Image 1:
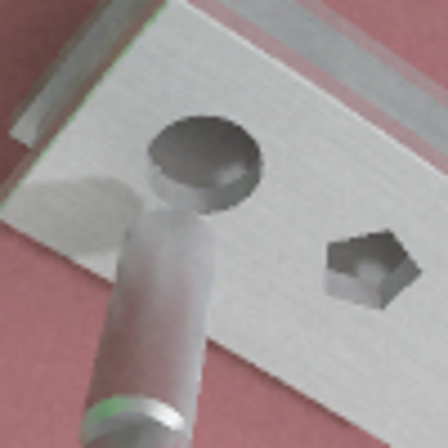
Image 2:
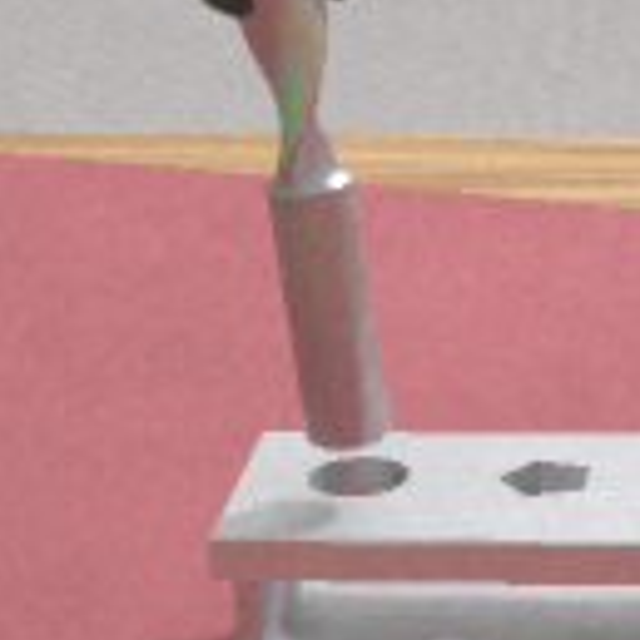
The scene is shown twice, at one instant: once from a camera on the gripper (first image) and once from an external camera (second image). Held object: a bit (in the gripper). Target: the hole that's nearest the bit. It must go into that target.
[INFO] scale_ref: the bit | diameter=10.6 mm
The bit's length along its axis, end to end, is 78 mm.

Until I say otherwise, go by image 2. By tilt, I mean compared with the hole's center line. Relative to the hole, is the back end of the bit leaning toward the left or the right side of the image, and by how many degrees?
Toward the left side, 4.7 degrees
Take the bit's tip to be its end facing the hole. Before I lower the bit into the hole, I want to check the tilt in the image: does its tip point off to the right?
Yes
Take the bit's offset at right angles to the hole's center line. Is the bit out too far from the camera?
No
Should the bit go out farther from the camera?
Yes
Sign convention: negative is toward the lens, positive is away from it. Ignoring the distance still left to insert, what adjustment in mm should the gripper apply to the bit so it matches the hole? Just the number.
6.4
